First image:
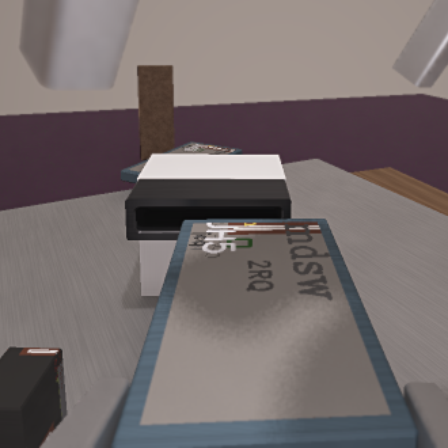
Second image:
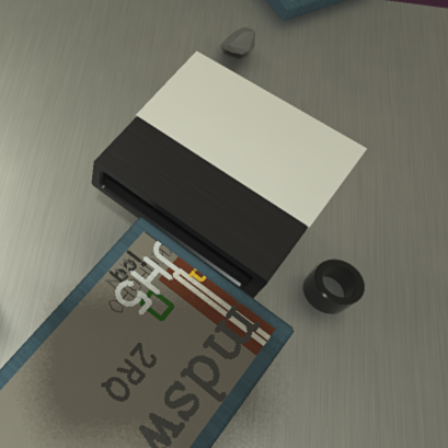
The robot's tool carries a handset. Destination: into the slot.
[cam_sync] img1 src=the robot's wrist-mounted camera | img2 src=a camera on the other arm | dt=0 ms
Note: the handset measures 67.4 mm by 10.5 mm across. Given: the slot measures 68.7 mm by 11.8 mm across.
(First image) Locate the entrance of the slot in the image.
(209, 219)
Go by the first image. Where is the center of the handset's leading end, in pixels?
(255, 228)
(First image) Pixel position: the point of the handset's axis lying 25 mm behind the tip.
(257, 253)
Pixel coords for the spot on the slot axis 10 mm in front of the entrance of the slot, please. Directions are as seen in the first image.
(208, 229)
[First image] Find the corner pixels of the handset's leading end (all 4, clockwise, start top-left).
(185, 221), (324, 219), (323, 236), (185, 237)
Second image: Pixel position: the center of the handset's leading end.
(211, 273)
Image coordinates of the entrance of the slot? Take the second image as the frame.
(171, 228)
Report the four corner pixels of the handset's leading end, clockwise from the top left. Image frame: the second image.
(143, 217), (292, 327), (284, 334), (140, 226)
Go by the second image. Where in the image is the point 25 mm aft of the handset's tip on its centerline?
(172, 321)
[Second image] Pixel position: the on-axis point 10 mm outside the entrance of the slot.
(155, 246)
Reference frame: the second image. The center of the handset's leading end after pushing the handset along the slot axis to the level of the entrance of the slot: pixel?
(217, 265)
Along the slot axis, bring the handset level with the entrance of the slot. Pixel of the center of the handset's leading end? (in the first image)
(255, 224)
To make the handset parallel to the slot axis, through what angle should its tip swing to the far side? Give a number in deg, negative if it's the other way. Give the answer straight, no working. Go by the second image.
-1
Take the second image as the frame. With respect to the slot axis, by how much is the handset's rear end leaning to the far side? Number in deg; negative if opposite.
-1
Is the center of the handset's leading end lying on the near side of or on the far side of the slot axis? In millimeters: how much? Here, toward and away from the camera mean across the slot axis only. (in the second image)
1.0 mm to the far side
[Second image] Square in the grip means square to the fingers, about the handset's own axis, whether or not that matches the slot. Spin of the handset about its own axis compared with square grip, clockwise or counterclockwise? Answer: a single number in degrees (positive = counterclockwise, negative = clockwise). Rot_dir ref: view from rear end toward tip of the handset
0
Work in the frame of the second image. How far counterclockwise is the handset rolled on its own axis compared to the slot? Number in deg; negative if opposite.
1
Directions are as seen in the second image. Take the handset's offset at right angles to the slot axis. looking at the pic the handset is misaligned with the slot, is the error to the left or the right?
to the right
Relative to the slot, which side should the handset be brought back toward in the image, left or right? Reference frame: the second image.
Left
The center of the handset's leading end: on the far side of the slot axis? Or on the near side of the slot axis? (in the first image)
far side
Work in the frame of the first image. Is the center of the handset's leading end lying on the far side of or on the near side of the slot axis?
far side
